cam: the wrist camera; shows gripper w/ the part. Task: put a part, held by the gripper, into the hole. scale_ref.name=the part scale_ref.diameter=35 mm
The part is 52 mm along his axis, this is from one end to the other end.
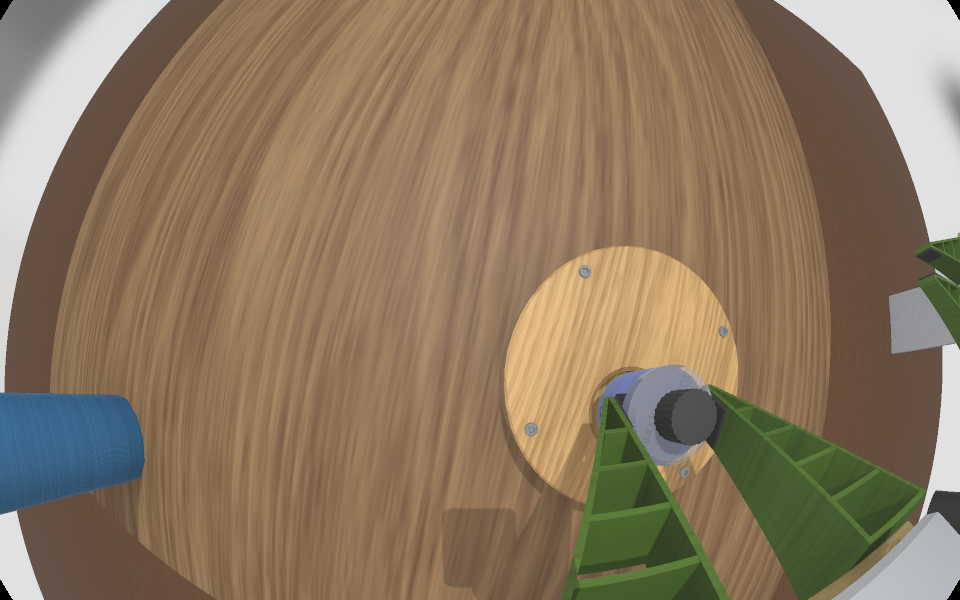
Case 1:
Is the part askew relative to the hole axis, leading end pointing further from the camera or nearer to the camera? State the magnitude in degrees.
4° further

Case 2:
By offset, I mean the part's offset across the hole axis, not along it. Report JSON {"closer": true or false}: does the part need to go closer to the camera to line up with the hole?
{"closer": false}

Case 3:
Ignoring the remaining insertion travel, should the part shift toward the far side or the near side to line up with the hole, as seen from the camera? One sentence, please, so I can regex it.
It should shift toward the far side.

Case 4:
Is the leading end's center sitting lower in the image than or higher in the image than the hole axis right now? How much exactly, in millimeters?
0 mm

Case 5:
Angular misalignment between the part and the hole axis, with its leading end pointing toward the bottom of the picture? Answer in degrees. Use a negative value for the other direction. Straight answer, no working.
3

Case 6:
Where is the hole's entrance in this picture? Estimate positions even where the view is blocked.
x=629, y=410

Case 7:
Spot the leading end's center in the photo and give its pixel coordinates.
x=631, y=411

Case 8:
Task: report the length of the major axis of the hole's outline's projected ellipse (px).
80

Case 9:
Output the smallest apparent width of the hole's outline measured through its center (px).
68

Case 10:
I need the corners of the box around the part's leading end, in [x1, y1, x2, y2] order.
[599, 377, 662, 446]

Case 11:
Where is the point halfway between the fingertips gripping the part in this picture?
x=657, y=410

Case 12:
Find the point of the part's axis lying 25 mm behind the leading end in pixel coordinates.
x=656, y=414

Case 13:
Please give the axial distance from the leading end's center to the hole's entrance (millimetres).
4

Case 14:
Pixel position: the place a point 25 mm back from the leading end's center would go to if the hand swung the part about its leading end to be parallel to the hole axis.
x=659, y=418

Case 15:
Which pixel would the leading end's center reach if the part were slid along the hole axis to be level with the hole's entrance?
x=627, y=410

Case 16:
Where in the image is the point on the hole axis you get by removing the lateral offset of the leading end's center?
x=634, y=411
